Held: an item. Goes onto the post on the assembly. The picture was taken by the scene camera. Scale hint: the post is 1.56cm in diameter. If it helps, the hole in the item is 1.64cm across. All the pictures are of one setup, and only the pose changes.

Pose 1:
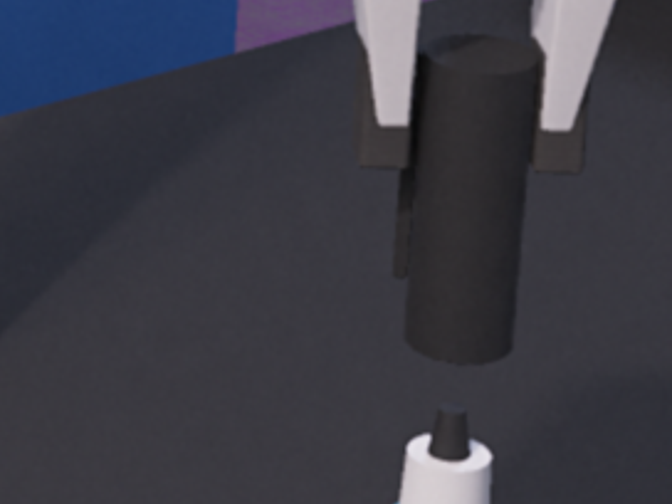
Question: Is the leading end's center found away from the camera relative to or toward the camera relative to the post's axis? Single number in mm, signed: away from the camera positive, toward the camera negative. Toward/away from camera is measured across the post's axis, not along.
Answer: 0.0
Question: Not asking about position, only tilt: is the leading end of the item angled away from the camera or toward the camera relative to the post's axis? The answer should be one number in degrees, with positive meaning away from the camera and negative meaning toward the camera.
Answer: 0
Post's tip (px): [452, 408]

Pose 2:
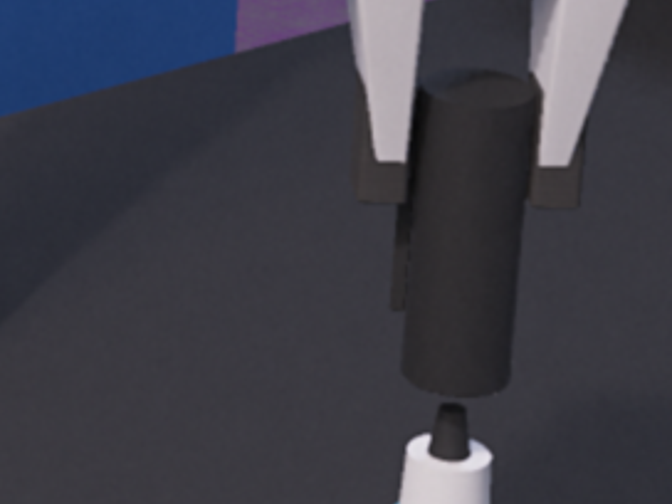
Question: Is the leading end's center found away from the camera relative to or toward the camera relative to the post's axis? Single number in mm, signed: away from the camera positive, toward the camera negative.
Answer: 0.0
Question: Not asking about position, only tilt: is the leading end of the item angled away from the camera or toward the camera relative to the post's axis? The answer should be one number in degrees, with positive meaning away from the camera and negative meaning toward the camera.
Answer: 0
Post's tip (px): [452, 408]

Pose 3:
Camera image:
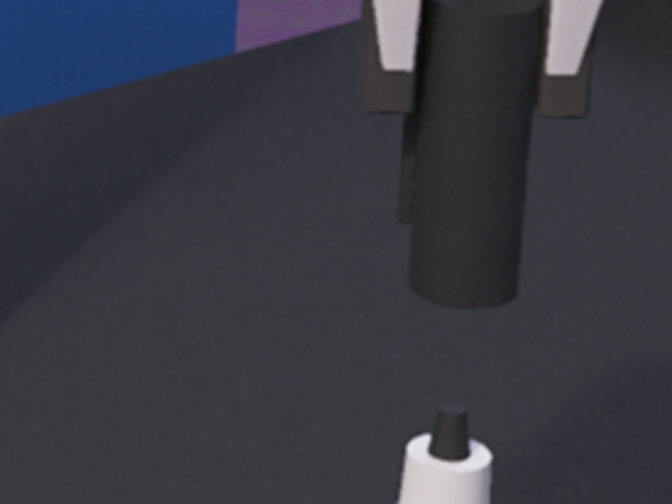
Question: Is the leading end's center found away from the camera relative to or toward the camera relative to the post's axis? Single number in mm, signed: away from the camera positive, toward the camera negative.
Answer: -0.3
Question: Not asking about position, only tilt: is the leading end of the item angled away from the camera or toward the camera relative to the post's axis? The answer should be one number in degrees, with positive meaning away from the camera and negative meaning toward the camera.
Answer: 0
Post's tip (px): [452, 408]
